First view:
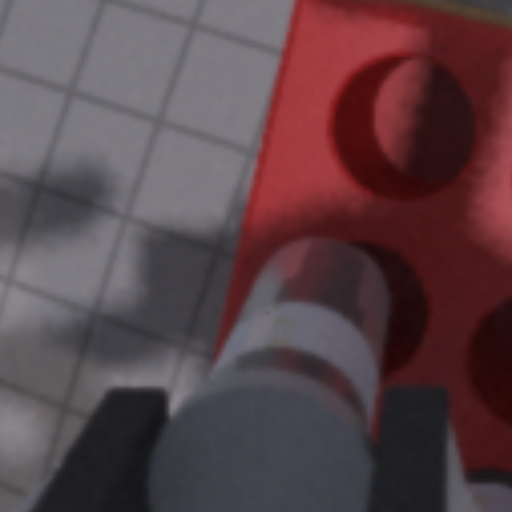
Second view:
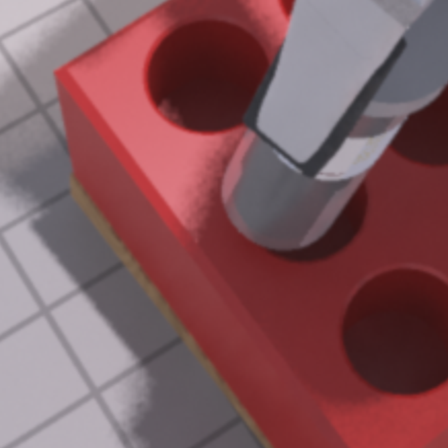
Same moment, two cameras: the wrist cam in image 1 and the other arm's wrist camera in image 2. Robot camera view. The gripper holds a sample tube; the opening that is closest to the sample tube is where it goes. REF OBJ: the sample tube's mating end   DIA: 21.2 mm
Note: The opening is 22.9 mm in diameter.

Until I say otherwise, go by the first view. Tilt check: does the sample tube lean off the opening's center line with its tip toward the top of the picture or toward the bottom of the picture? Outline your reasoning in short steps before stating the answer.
Tip at (322, 301)
50 mm back along its center line: (283, 422)
If it were straight, that would be at (220, 378)
The difference has a component of 43.9 px toward the bottom of the picture
At about 7.91 px/mm, that's 43.9 / 7.91 = 5.5 mm
Its back end leans asin(5.5 / 50) = 6° that way, so its tip points toward the top of the picture
Answer: Up
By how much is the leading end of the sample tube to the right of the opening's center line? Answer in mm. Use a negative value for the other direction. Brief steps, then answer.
Tip at (322, 301), opening at (357, 312)
Gap along the axis ≈ 6.5 mm
Pushed straight in, it lands at (332, 293)
Its miss has a component of 25.0 px to the left
Scale that way ≈ 6.05 px/mm
Offset = 25.0 / 6.05 = 4.1 mm
Answer: -4.1
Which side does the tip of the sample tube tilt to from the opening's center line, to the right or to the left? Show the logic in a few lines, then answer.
Tip at (322, 301)
50 mm back along its center line: (283, 422)
If it were straight, that would be at (220, 378)
The difference has a component of 60.1 px to the right
At about 7.79 px/mm, that's 60.1 / 7.79 = 7.7 mm
Its back end leans asin(7.7 / 50) = 9° that way, so its tip points to the left
Answer: Left
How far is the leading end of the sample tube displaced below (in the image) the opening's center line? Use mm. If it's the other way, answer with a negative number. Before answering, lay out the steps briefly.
Tip at (322, 301), opening at (357, 312)
Gap along the axis ≈ 6.5 mm
Pushed straight in, it lands at (332, 293)
Its miss has a component of 18.0 px toward the top of the picture
Scale that way ≈ 6.11 px/mm
Offset = 18.0 / 6.11 = 2.9 mm
Answer: -2.9
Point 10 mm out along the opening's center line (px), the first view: (342, 325)
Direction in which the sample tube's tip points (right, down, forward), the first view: [0.01, -0.38, 0.93]
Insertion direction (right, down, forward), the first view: [0.16, -0.27, 0.95]
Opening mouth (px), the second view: (305, 198)
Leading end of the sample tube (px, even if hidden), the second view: (279, 194)
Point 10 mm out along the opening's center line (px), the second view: (308, 181)
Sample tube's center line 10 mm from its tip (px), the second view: (292, 174)
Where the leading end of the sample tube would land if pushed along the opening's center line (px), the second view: (278, 206)
